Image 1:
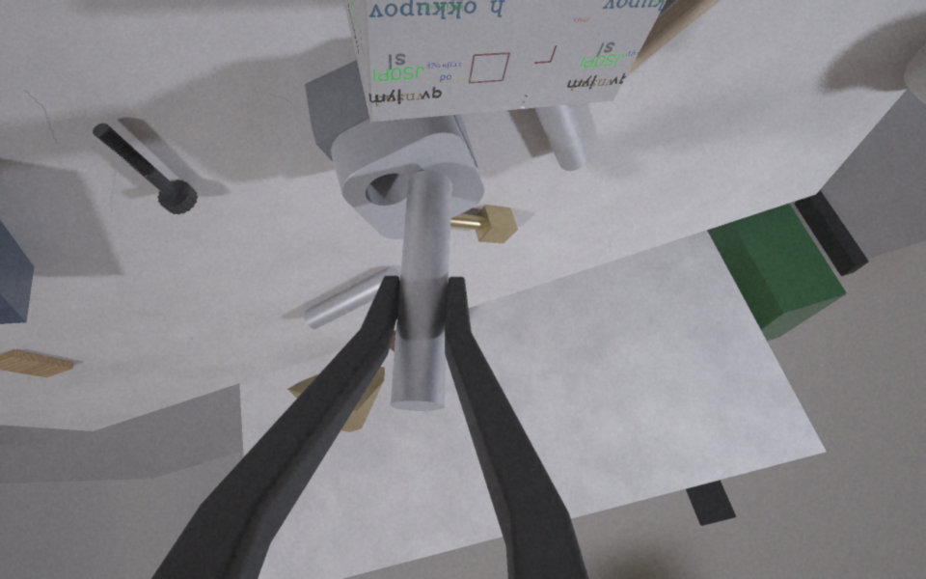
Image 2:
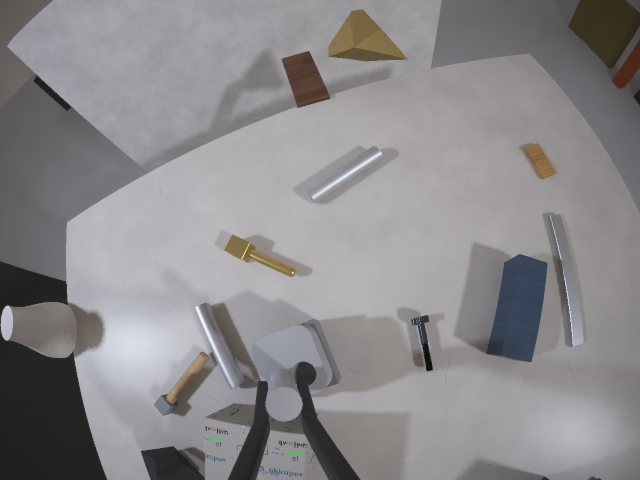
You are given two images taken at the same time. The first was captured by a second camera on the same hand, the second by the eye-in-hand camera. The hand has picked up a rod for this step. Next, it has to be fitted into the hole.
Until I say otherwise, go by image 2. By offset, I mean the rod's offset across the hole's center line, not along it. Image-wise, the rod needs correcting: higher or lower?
Higher
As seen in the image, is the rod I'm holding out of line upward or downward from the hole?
downward
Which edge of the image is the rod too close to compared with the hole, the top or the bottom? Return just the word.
bottom
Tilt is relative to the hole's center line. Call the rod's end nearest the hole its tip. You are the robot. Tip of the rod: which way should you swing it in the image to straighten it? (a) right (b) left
a
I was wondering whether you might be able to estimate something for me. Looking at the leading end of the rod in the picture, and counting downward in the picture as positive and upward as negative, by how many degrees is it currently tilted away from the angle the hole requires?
+2°
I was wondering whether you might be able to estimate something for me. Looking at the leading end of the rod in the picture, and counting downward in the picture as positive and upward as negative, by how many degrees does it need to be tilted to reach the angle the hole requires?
-2°
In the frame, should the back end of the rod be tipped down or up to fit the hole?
down
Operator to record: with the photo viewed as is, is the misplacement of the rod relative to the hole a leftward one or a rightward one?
Leftward
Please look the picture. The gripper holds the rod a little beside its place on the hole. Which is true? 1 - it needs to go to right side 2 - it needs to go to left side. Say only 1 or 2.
1
